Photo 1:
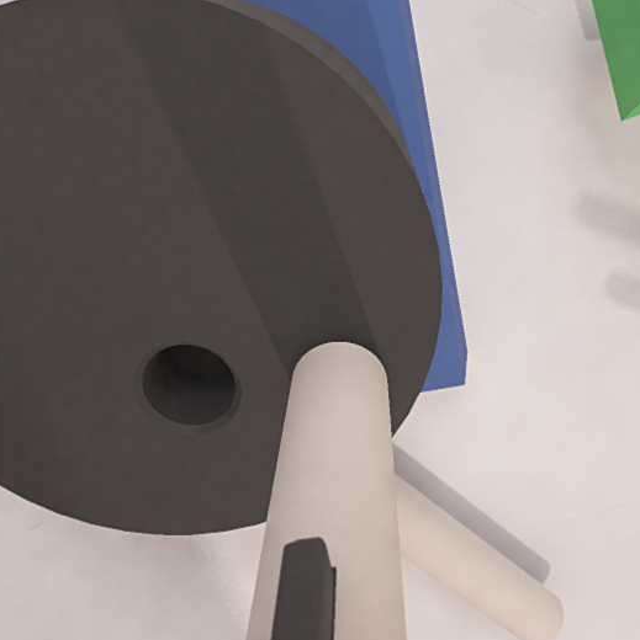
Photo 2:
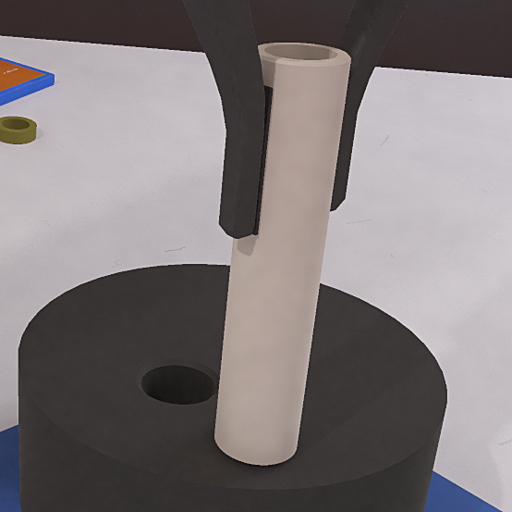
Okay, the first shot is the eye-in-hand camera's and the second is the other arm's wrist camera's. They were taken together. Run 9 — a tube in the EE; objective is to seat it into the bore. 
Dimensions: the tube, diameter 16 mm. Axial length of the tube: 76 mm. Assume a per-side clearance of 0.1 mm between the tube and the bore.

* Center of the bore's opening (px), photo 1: (187,389)
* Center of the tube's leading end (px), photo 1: (339,384)
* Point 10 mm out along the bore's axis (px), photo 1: (171,424)
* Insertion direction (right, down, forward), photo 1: [0.01, -0.35, 0.94]
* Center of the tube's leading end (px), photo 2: (255,439)
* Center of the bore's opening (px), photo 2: (178,380)
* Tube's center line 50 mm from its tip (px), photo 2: (283,200)
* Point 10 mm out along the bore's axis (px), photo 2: (181,340)
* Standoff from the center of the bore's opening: 1 mm
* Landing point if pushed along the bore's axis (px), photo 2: (254,444)
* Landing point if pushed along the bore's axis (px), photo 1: (339,380)
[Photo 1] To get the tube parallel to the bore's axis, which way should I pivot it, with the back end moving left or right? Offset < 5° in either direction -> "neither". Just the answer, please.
neither
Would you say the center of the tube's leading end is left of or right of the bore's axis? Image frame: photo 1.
Right
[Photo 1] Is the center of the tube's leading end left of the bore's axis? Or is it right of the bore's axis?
Right
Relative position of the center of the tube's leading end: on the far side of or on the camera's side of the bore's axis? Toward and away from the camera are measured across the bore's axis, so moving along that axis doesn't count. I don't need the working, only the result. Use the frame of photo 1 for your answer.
Camera's side
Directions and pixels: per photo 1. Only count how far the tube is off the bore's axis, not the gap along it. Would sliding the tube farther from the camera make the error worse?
No
